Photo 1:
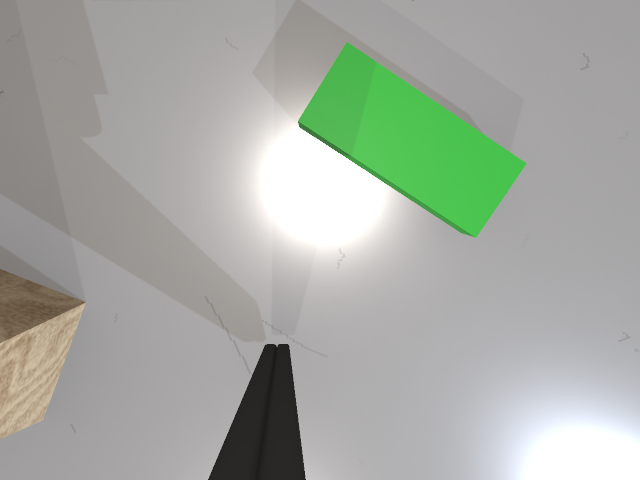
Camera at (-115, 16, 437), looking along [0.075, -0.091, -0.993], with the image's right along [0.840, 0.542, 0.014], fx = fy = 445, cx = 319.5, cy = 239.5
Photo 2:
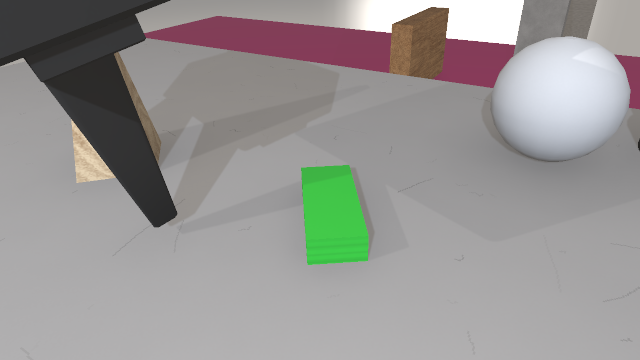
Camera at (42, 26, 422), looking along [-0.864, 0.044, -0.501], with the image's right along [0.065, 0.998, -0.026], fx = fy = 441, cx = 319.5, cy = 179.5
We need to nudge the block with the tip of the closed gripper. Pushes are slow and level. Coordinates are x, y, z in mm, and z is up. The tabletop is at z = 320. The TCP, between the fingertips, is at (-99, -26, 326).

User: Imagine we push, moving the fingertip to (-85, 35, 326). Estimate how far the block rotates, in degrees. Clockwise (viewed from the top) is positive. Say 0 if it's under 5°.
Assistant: -25
